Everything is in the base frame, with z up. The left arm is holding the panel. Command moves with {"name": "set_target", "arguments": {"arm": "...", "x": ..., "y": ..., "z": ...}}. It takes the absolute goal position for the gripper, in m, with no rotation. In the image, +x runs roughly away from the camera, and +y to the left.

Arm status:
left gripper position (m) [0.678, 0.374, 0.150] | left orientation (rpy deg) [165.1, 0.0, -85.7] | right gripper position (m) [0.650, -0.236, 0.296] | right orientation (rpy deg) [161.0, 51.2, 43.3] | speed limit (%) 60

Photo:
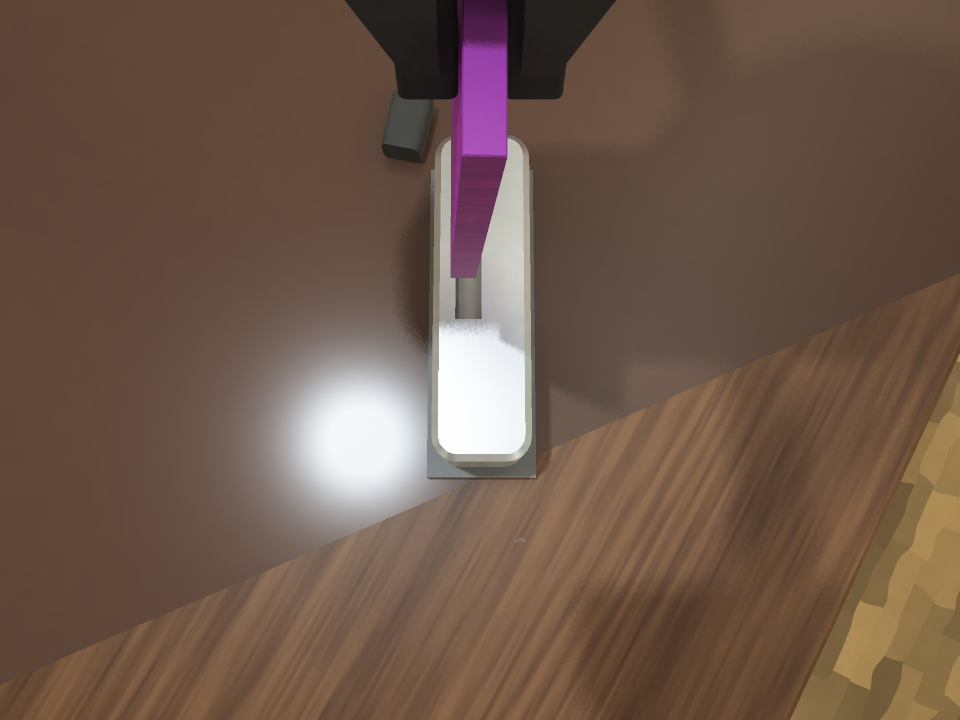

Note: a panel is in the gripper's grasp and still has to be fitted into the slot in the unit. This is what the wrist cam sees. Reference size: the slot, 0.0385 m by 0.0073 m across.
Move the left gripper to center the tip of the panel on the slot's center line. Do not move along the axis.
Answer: {"name": "set_target", "arguments": {"arm": "left", "x": 0.683, "y": 0.374, "z": 0.150}}
